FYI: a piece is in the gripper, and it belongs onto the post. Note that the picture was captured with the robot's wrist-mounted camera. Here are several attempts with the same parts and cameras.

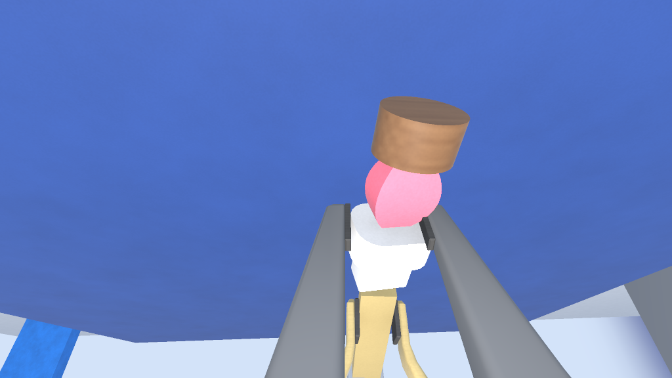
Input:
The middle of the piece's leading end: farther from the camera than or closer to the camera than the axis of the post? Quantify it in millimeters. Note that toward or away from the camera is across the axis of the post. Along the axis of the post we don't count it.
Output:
2 mm closer
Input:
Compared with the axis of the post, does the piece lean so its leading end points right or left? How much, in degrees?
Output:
5° left
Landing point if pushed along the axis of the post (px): [375, 292]

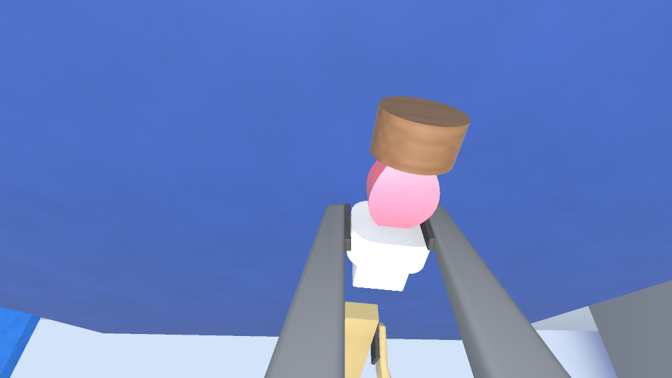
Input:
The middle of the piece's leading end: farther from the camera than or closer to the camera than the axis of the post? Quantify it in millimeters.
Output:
1 mm closer
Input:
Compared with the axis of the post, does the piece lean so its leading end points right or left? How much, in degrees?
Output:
0°
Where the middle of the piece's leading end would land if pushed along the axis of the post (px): [365, 314]

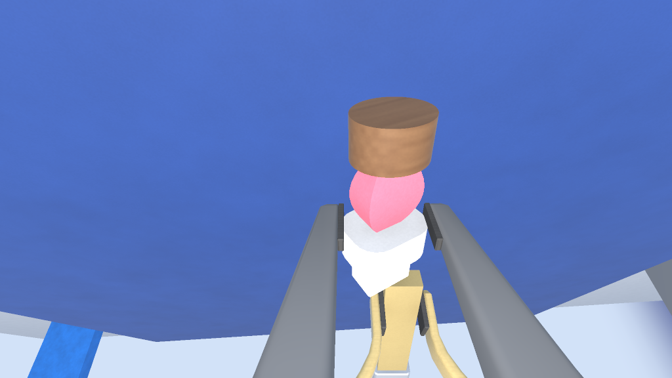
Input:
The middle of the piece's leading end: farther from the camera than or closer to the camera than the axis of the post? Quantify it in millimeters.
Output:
2 mm closer
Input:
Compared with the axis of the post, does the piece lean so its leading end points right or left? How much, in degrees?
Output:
0°
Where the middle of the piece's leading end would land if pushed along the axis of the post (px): [379, 278]

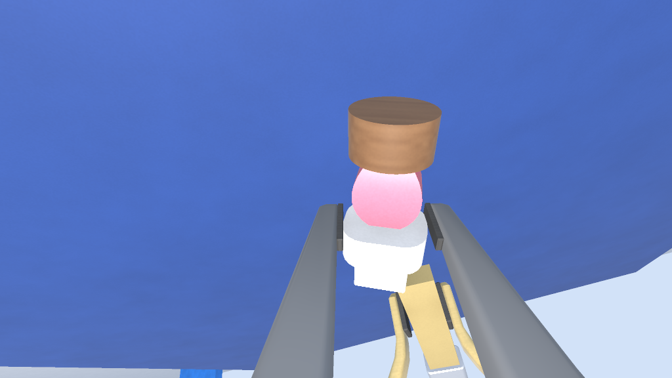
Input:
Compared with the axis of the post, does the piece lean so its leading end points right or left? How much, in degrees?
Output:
19° left
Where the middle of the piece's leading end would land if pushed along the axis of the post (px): [383, 283]

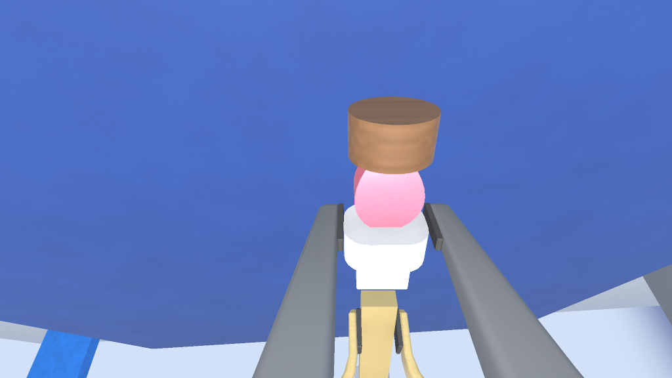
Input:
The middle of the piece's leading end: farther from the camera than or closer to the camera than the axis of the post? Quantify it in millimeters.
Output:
0 mm
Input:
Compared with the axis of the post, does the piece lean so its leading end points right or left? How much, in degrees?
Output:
0°
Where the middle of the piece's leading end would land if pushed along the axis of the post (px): [378, 298]

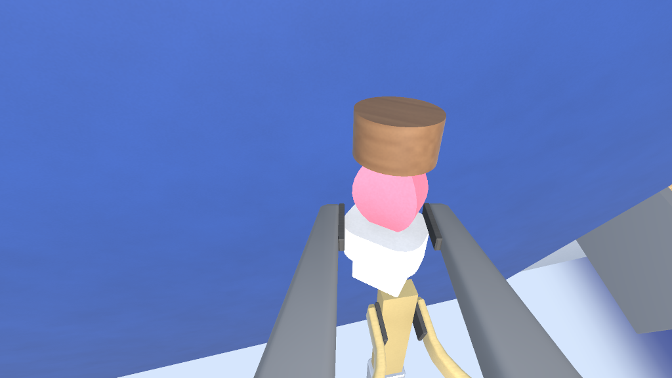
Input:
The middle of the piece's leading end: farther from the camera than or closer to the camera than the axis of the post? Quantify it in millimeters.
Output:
3 mm closer
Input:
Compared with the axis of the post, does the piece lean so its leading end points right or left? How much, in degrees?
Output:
1° left
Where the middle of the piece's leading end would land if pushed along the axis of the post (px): [378, 291]

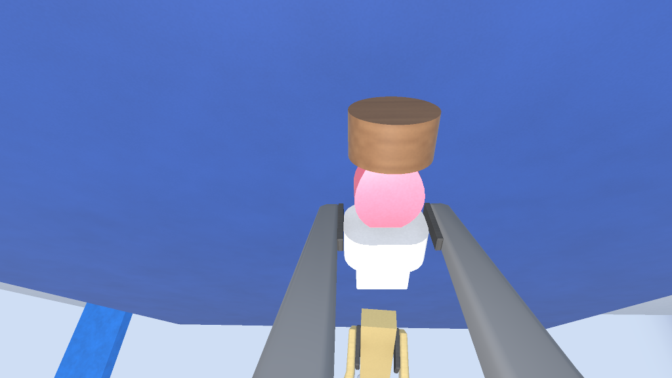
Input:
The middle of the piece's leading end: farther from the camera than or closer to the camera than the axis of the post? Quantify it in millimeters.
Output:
5 mm farther
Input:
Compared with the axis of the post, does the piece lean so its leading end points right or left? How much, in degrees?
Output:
0°
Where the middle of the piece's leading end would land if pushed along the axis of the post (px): [378, 307]

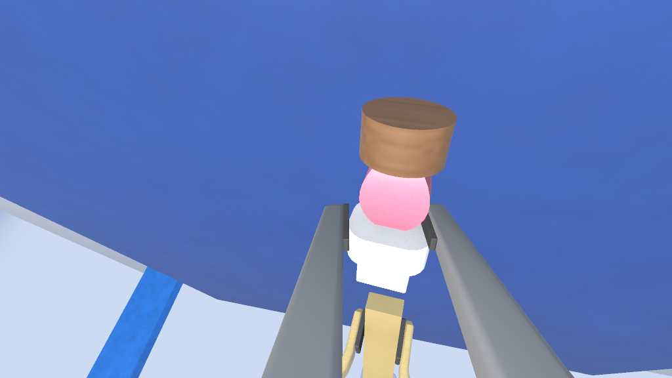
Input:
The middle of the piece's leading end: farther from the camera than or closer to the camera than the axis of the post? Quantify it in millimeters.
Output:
4 mm farther
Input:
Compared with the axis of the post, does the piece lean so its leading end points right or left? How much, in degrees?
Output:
3° left
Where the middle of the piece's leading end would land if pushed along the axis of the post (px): [381, 294]
